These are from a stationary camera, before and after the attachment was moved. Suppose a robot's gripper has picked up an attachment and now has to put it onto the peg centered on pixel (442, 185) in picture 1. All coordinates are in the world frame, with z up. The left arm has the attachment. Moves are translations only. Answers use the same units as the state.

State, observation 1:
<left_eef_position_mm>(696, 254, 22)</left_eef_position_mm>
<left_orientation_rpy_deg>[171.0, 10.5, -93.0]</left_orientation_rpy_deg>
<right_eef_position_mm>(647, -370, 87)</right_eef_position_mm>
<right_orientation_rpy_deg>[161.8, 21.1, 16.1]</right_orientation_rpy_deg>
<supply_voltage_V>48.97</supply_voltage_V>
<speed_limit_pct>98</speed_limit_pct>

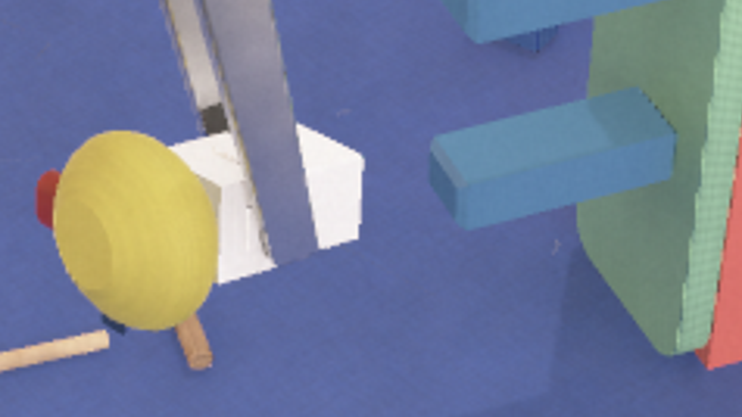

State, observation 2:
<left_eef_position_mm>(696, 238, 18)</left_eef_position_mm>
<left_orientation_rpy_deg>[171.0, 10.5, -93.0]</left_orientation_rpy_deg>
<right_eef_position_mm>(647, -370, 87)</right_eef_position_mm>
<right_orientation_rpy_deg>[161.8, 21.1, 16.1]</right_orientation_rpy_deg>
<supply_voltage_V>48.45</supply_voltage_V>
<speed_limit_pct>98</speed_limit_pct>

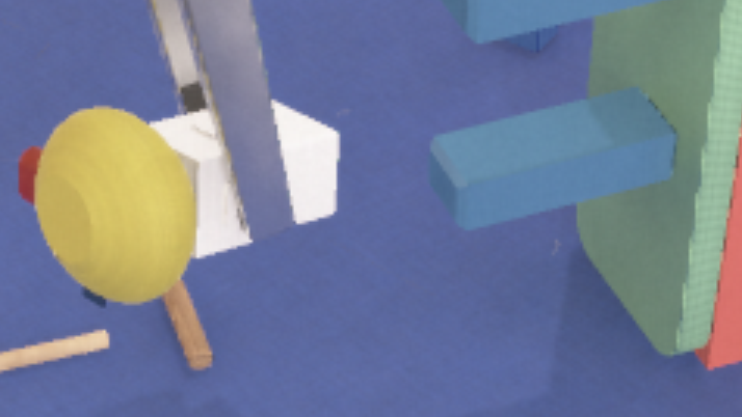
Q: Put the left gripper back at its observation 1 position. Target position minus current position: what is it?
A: (0, 16, 4)
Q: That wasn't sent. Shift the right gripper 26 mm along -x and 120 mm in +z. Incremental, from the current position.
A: (-26, 0, 120)
